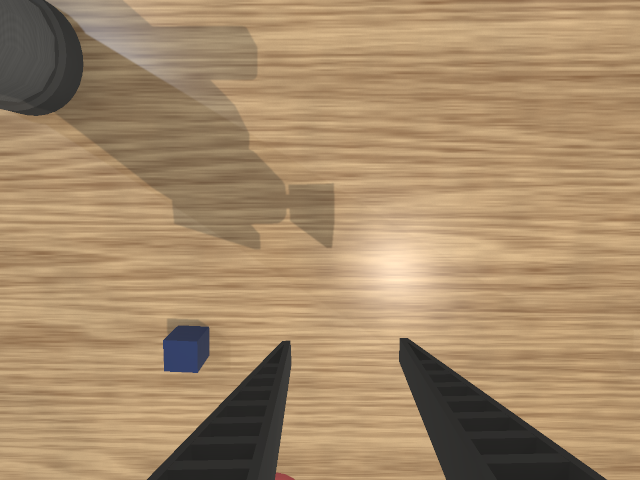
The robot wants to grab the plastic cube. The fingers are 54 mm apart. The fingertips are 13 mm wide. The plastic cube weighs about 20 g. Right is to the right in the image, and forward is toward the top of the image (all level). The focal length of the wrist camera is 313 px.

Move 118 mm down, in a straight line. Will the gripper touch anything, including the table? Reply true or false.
false

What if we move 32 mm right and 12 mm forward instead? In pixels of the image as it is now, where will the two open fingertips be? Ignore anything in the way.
[355, 329] and [465, 327]

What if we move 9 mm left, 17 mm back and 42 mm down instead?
[284, 342] and [368, 340]
